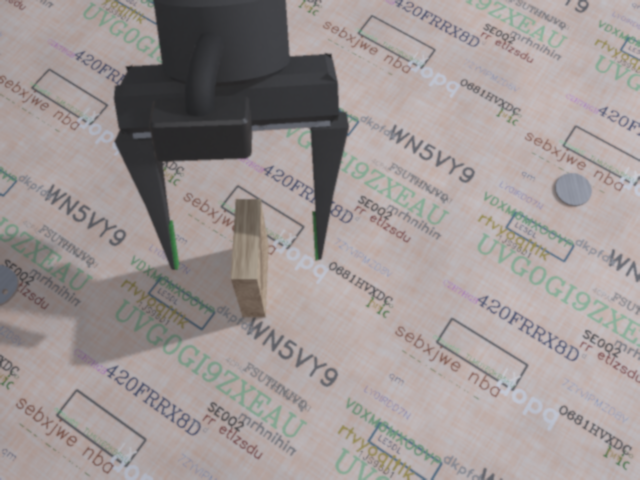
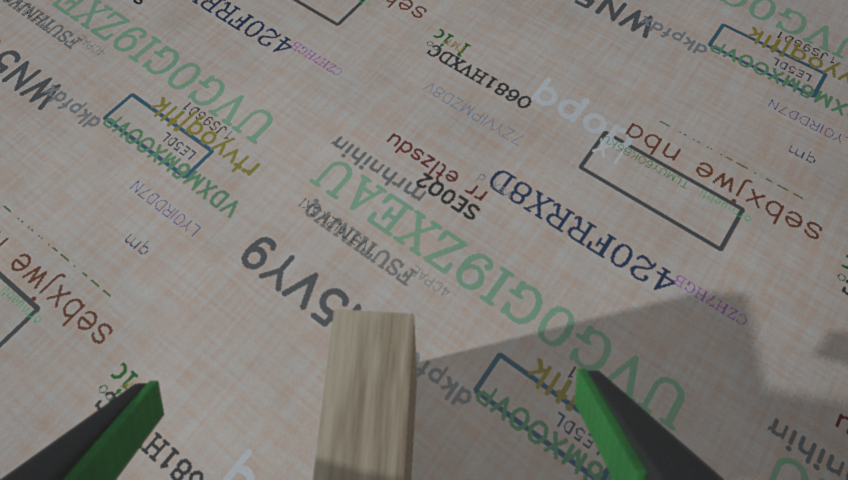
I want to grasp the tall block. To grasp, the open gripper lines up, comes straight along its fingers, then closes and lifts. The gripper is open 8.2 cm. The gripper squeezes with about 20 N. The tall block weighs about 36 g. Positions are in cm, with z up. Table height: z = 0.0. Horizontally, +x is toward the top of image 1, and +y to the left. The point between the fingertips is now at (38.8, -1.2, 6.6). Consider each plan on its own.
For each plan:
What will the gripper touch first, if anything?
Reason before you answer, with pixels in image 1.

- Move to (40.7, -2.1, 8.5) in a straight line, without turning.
Path of the gripper's tip: (246, 262) to (260, 220)
Height above the table: 6.6 cm to 8.5 cm
Nothing is in the way.
Answer: Nothing

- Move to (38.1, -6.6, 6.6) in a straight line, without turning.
Path of the gripper's tip: (246, 262) to (336, 272)
Height above the table: 6.6 cm to 6.6 cm
After 3.4 cm, a finger hits the tall block at (232, 275).
Answer: The tall block
